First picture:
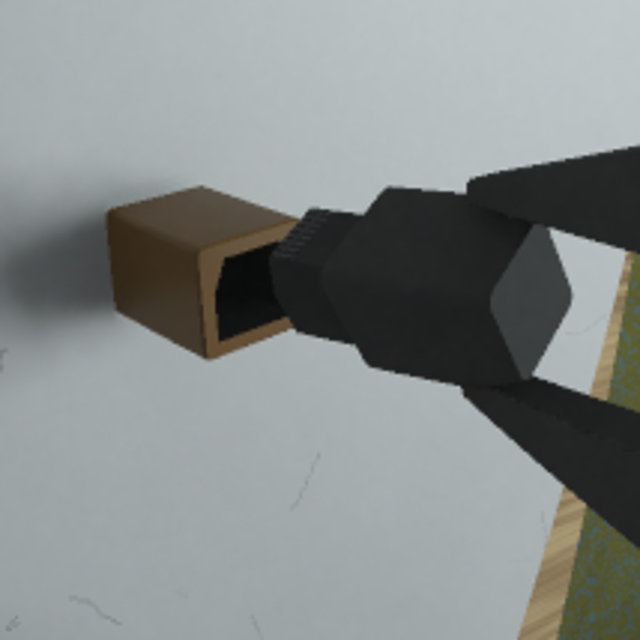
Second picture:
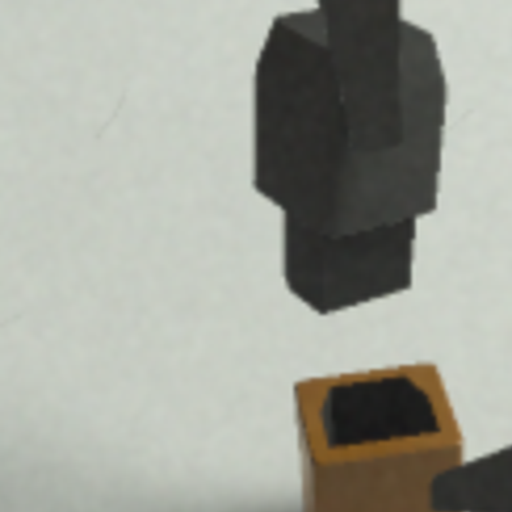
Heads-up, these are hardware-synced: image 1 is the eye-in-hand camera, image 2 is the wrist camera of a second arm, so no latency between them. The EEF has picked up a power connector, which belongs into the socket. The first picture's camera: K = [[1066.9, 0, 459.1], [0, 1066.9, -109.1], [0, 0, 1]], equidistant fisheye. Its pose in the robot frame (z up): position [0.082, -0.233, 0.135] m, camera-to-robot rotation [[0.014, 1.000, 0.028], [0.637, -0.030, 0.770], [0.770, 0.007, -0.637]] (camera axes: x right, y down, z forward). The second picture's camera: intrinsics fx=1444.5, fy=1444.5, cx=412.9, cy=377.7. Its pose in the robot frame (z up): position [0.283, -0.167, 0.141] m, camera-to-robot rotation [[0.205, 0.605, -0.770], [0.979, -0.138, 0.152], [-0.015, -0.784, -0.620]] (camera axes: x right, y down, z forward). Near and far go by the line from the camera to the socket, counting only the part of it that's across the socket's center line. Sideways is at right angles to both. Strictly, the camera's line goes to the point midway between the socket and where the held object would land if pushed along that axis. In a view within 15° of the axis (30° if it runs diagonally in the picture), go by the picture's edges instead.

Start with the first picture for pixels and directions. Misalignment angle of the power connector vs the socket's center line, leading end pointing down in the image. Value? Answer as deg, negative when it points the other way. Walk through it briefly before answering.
Leading end at (306, 264)
30 mm back along its center line: (507, 296)
If it were straight, that would be at (491, 327)
The difference has a component of 35.2 px up in the image
At about 8.81 px/mm, that's 35.2 / 8.81 = 4.0 mm
Its tail end leans asin(4.0 / 30) = 8° that way, so its leading end points down in the image
Answer: 8
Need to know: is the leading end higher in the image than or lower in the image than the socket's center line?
Higher
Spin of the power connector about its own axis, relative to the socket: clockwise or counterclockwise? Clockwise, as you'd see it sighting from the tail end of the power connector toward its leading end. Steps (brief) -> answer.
Across its leading end, its midline runs from (276, 300) to (334, 230)
Matched to the socket, that would run from (270, 280) to (340, 249)
So it's rolled about 26° counterclockwise
Answer: Counterclockwise
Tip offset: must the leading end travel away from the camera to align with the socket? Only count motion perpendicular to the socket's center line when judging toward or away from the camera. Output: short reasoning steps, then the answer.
The first picture: leading end at (306, 264), socket at (254, 289)
The second picture: leading end at (339, 283), socket at (376, 409)
Let g be the gap along the axis, d the offset away from the first picture's camera, and s the offset downward in the first picture
s ≈ -5.7 mm
In the first picture it looks 4.9 mm out along the axis: 0.69 g + 0.72 d + 0.02 s = 4.9
In the second picture it looks 16.2 mm out along the axis: 0.77 g - 0.25 d - 0.59 s = 16.2
Solving: g = 14.4 mm, d = -6.9 mm
Answer: Yes
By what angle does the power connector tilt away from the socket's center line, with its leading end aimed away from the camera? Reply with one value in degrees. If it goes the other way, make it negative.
-3
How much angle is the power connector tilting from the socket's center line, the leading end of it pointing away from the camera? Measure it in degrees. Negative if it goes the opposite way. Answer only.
-3
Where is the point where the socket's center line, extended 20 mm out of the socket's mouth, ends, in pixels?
(354, 329)
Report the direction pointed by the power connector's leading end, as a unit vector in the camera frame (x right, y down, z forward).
[-0.83, 0.08, 0.55]
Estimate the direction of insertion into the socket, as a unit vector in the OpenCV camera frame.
[-0.77, -0.01, 0.64]
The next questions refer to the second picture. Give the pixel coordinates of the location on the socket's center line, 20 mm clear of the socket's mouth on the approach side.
(371, 281)
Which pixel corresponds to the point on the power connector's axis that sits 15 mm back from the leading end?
(345, 174)
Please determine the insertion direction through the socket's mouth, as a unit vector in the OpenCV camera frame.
[0.01, 0.78, 0.62]
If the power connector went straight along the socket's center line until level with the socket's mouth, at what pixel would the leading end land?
(344, 373)
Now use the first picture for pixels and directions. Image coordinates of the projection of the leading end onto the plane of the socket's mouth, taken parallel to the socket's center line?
(235, 238)
